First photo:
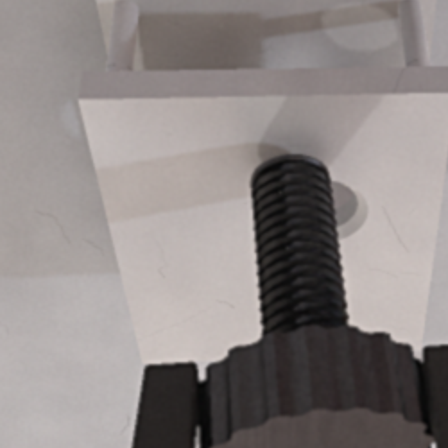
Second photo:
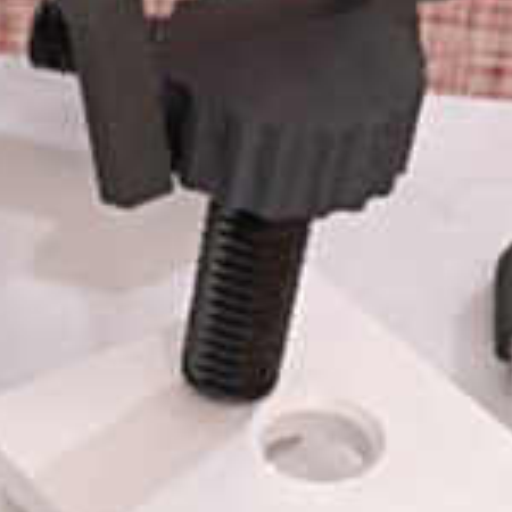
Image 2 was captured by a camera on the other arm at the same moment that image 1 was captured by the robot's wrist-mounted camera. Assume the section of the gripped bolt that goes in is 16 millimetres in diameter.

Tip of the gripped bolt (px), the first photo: (290, 177)
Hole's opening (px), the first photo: (317, 213)
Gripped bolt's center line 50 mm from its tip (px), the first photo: (314, 411)
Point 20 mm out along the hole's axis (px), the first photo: (321, 291)
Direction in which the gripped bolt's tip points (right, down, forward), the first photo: [-0.16, -0.81, 0.57]
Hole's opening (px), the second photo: (316, 436)
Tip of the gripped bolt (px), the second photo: (228, 374)
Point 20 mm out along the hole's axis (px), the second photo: (330, 334)
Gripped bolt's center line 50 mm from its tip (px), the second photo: (280, 107)
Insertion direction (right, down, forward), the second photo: [-0.02, 0.74, 0.67]
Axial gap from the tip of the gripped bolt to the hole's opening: 3.6 mm
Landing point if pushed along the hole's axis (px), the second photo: (227, 392)
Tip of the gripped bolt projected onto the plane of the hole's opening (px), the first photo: (289, 163)
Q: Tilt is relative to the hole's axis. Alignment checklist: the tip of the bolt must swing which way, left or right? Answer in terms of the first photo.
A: right
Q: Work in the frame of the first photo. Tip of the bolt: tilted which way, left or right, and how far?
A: 3° to the left
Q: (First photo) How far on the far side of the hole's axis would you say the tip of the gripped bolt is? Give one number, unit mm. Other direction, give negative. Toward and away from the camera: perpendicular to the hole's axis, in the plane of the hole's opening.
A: -15.8
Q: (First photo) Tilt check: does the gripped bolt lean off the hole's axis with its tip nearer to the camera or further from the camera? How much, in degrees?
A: Nearer, 3 deg
